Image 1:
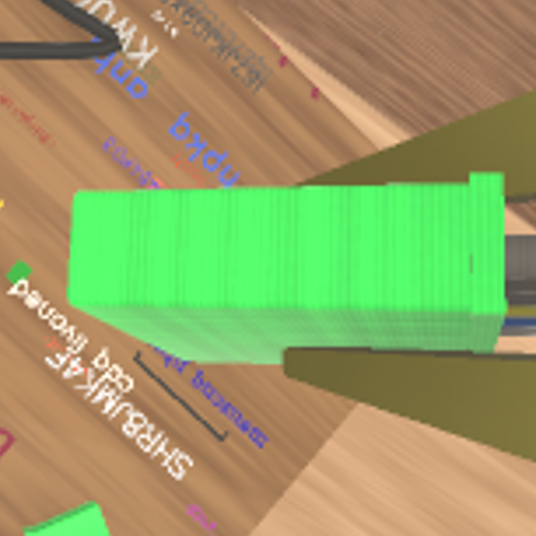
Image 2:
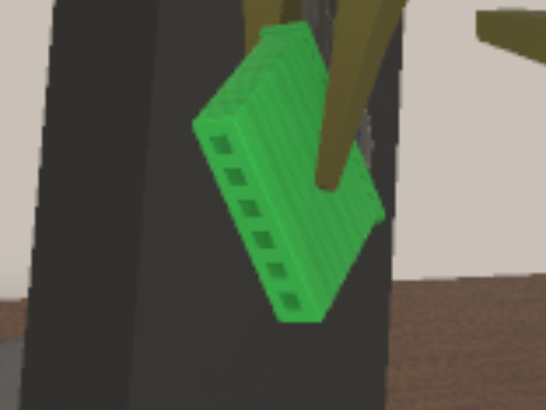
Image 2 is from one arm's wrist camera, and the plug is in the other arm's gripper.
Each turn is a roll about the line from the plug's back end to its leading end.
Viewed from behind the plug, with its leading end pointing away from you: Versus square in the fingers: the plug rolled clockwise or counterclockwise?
Clockwise
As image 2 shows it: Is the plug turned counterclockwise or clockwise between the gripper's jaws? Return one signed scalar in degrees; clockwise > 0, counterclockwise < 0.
-10
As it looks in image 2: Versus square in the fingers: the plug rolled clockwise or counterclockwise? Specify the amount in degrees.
10° counterclockwise
